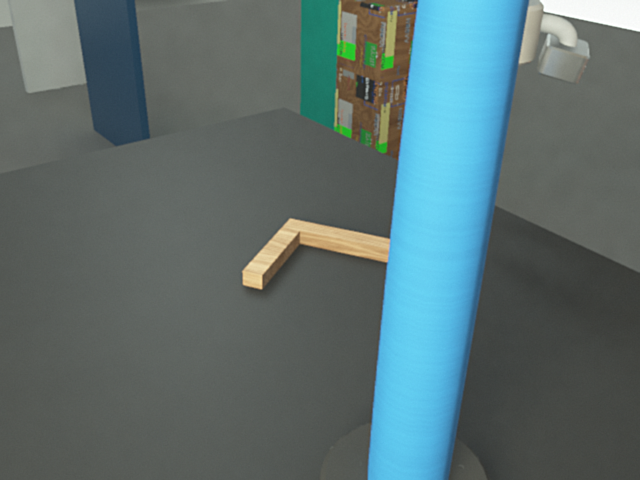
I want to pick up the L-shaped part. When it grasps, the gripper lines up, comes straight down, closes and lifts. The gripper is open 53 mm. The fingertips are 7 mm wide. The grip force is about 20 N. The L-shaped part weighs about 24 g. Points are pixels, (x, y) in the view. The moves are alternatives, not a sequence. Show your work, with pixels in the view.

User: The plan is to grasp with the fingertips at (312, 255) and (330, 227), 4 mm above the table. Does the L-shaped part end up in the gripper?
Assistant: Way in: clear.
The fingers overlap it by 9 mm from their tips.
Width at the pads: 16 mm
Once gripped, the pads press on it head-on.
Weight: about 24 g
Center of mass: (314, 247), 20 mm horizontally from the middle of where it's gripped
The pads can hold that.
Answer: Yes

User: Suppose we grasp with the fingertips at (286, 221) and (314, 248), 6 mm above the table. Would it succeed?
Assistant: Way in: clear.
The fingers overlap it by 7 mm from their tips.
Width at the pads: 31 mm
Once gripped, the pads press on it about 20° from head-on.
Weight: about 24 g
Center of mass: (314, 247), 30 mm horizontally from the middle of where it's gripped
The pads can hold that.
Answer: Yes.

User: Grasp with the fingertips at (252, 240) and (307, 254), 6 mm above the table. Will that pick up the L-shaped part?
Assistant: Way in: clear.
The fingers overlap it by 7 mm from their tips.
Width at the pads: 16 mm
Once gripped, the pads press on it head-on.
Weight: about 24 g
Center of mass: (314, 247), 29 mm horizontally from the middle of where it's gripped
The pads can hold that.
Answer: Yes

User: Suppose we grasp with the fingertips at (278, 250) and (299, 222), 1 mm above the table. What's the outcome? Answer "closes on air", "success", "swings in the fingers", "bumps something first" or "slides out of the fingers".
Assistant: Way in: a finger hits the L-shaped part at (283, 240).
Answer: bumps something first

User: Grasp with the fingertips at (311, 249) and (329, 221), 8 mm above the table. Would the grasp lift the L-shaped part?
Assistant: Way in: clear.
The fingers overlap it by 5 mm from their tips.
Width at the pads: 16 mm
Once gripped, the pads press on it head-on.
Weight: about 24 g
Center of mass: (314, 247), 20 mm horizontally from the middle of where it's gripped
The pads can hold that.
Answer: Yes

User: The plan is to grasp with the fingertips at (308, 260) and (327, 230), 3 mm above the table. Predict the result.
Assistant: Way in: clear.
The fingers overlap it by 10 mm from their tips.
Width at the pads: 16 mm
Once gripped, the pads press on it head-on.
Weight: about 24 g
Center of mass: (314, 247), 20 mm horizontally from the middle of where it's gripped
The pads can hold that.
Answer: It's held firmly, and lifts cleanly.

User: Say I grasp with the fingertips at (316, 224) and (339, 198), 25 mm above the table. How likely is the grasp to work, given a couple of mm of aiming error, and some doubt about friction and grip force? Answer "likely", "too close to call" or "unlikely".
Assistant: Way in: clear.
Between the pads: nothing. They close 12 mm short of it.
Answer: unlikely

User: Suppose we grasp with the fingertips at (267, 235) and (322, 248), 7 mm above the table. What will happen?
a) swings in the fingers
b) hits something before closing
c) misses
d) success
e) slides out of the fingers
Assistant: Way in: clear.
The fingers overlap it by 6 mm from their tips.
Width at the pads: 17 mm
Once gripped, the pads press on it head-on.
Weight: about 24 g
Center of mass: (314, 247), 26 mm horizontally from the middle of where it's gripped
The pads can hold that.
Answer: d
